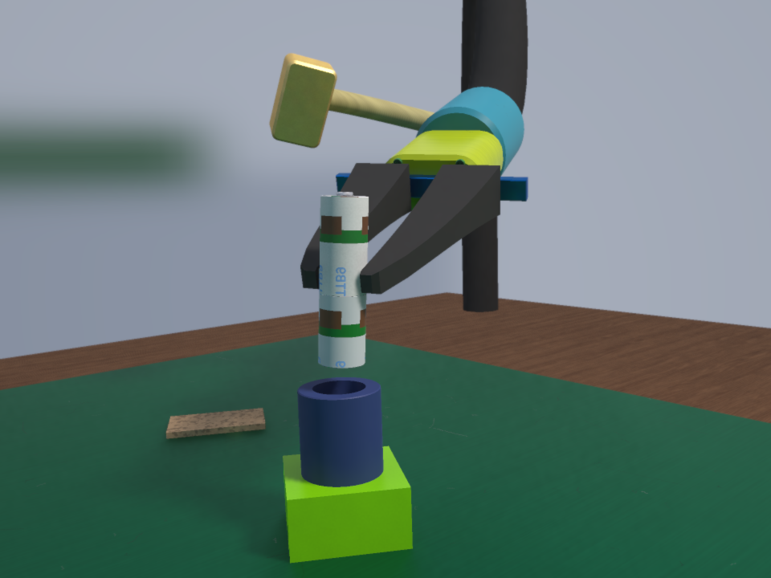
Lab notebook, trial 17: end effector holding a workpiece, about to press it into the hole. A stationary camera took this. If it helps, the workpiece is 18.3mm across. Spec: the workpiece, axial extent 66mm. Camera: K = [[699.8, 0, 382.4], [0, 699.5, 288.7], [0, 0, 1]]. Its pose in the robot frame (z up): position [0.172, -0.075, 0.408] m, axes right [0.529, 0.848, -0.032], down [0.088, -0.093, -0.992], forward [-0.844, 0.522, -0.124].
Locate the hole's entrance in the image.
(339, 387)
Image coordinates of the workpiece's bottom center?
(341, 363)
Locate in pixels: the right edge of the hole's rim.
(365, 385)
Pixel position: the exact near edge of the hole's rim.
(339, 394)
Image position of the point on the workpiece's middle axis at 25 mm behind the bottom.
(342, 300)
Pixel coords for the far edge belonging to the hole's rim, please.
(338, 380)
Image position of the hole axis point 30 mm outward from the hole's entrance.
(336, 312)
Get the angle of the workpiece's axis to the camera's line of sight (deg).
76
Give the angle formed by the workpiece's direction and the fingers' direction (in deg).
73
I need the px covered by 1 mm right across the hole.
2.5
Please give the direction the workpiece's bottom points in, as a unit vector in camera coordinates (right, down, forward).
[-0.03, 0.99, 0.14]
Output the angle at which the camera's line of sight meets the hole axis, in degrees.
75
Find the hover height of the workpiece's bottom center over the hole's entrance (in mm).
9.8
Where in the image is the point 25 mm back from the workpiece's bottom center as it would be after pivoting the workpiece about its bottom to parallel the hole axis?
(339, 299)
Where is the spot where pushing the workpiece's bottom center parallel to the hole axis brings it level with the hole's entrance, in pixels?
(342, 387)
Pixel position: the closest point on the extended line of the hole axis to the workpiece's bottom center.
(338, 362)
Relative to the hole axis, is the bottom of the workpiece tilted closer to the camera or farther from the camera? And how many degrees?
1 degree farther
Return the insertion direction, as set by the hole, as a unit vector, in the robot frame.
[0.00, 0.00, -1.00]
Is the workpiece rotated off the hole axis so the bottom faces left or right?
left
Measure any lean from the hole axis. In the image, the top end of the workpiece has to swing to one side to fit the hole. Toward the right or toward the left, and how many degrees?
Toward the left, 3°
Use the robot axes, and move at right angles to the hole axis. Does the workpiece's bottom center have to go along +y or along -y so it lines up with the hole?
-y
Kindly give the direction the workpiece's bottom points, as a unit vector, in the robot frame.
[-0.05, -0.04, -1.00]
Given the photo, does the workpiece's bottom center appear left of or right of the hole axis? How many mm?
1.4 mm right
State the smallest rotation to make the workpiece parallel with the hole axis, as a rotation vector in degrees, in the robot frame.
[2, -3, 0]
